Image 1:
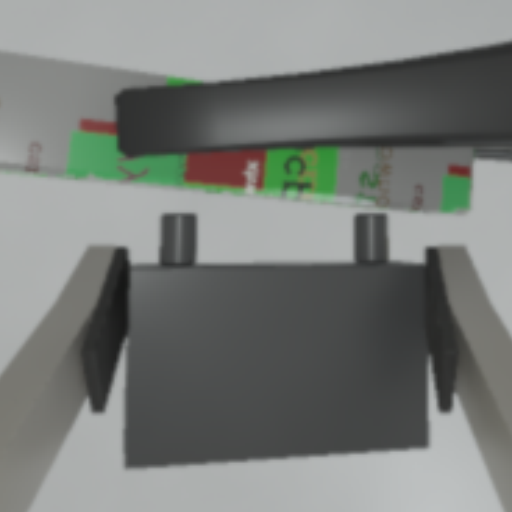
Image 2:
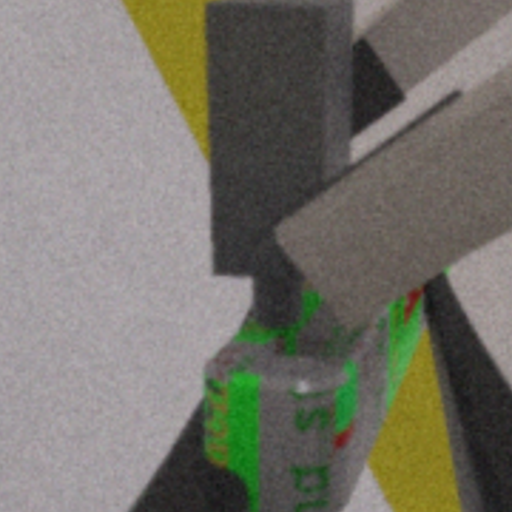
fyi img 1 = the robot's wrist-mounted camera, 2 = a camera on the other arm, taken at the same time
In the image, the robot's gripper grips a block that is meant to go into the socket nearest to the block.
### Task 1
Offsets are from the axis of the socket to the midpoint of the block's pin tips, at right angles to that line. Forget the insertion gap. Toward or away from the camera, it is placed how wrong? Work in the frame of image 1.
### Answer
Too far away from the camera
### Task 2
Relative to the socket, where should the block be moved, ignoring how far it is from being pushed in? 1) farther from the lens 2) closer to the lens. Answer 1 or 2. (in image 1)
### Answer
2
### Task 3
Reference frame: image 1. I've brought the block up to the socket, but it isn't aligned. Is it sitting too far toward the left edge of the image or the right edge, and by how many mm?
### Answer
The left edge, 8.0 mm
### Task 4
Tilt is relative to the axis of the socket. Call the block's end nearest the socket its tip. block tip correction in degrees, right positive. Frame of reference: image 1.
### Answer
4.6
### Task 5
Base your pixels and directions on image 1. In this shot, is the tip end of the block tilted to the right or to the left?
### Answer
It's tilted to the left.
